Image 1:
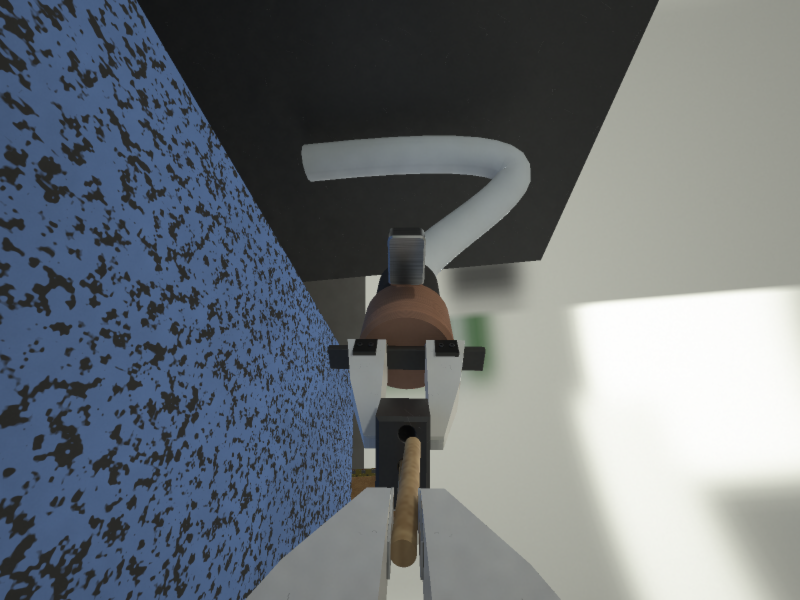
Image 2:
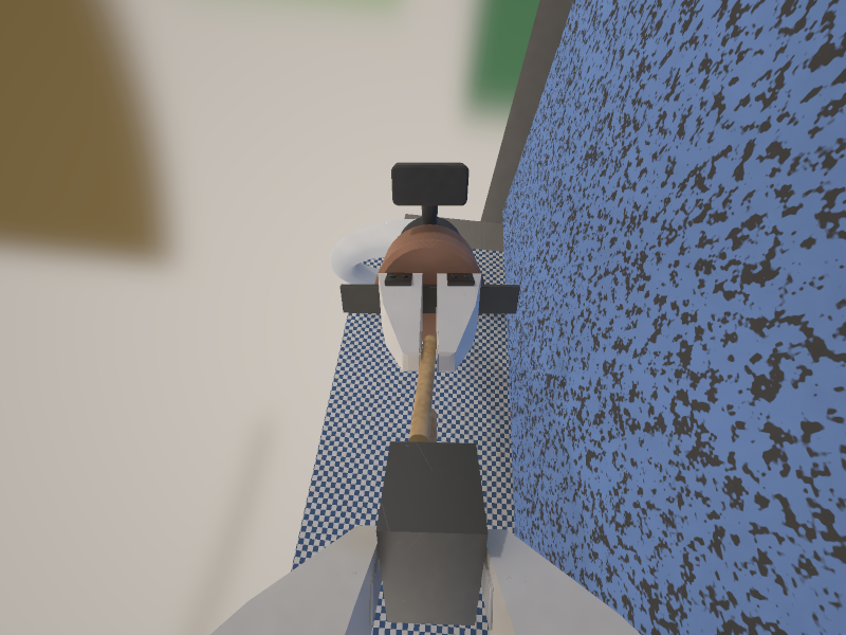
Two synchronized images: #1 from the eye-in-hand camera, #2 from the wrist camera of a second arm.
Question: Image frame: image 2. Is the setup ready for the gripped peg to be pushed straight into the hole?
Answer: Not yet. Swing the gripped peg's rear end 2 degrees to the left and 2 degrees further from the camera, pivoting on its leading end. Shift the gripped peg 3 mm to the right and 2 mm nearer to the camera. Then push it straight in.
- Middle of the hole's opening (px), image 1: (406, 434)
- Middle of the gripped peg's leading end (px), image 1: (412, 444)
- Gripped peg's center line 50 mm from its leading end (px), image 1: (407, 508)
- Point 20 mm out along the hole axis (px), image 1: (406, 453)
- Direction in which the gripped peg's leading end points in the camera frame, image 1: [0.08, -0.01, 1.00]
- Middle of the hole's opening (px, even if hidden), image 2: (426, 455)
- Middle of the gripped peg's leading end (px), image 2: (418, 441)
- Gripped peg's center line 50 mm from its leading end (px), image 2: (427, 362)
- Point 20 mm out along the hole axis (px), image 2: (427, 415)
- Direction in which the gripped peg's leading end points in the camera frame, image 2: [-0.07, 0.50, -0.86]
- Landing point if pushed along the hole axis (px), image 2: (417, 458)
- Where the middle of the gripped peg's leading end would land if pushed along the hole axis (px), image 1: (412, 437)
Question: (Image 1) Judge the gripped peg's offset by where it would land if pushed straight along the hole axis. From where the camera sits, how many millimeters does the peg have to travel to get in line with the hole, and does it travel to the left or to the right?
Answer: 3 mm, to the left
